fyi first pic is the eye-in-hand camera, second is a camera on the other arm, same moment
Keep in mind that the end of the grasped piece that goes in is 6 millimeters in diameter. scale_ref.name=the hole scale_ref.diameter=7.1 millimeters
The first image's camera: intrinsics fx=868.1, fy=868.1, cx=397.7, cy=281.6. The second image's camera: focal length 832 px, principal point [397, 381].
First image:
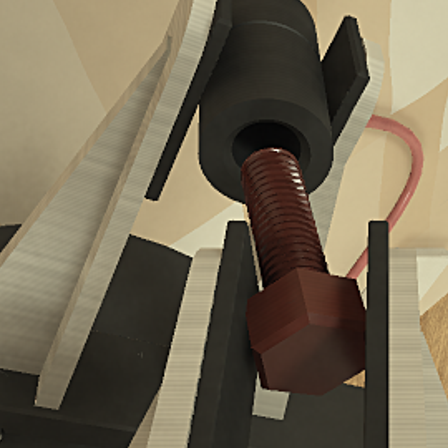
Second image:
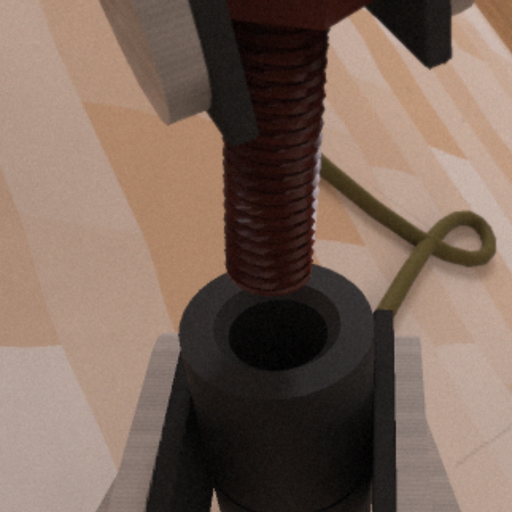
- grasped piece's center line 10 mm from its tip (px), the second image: [272, 140]
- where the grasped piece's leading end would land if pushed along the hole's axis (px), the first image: [268, 145]
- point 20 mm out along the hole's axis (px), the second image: [248, 59]
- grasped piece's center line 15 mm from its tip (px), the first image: [295, 277]
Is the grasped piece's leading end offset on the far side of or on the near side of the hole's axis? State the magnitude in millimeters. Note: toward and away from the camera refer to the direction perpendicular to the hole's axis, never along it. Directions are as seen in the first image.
near side, 1.3 mm
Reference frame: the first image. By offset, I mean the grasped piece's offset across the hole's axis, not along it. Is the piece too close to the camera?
Yes.
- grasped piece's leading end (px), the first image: [269, 170]
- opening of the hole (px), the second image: [277, 324]
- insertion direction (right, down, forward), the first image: [-0.14, -0.71, 0.69]
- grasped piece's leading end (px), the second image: [269, 269]
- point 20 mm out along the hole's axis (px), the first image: [275, 296]
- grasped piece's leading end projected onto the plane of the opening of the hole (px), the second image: [274, 312]
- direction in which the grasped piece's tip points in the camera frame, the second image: [-0.13, 0.68, 0.72]
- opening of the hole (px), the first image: [266, 155]
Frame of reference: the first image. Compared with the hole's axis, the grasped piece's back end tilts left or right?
right
